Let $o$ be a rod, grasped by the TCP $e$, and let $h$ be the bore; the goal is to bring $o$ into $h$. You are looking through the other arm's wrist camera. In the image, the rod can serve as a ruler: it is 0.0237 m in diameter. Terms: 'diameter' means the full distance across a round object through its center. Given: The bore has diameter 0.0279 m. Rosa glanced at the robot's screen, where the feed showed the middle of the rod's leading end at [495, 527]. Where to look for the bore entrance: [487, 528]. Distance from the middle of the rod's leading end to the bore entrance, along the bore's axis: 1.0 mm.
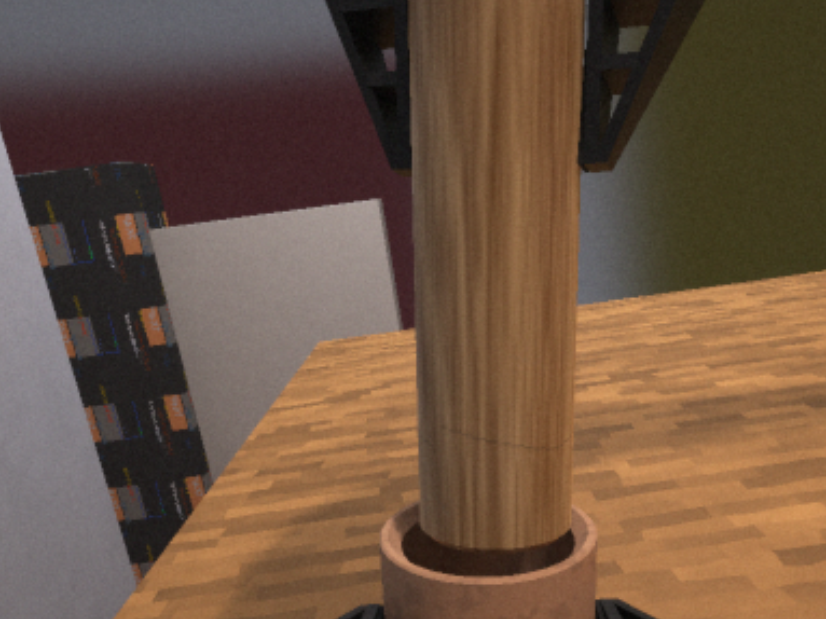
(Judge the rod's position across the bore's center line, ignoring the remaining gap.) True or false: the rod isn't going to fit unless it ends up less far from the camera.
False
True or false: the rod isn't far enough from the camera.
True
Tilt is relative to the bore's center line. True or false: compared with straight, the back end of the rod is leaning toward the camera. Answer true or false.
false
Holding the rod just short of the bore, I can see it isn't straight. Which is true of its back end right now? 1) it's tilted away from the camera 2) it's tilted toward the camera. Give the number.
1
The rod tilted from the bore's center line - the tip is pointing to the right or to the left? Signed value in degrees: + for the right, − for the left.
-1
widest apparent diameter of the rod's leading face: 135 px
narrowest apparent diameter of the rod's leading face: 49 px
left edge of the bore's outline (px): [401, 530]
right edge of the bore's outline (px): [574, 526]
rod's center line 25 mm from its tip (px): [495, 369]
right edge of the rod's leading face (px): [562, 527]
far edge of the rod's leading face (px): [494, 505]
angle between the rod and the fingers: 10 degrees
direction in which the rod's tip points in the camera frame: [0.00, 0.97, 0.24]
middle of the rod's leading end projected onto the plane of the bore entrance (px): [495, 533]
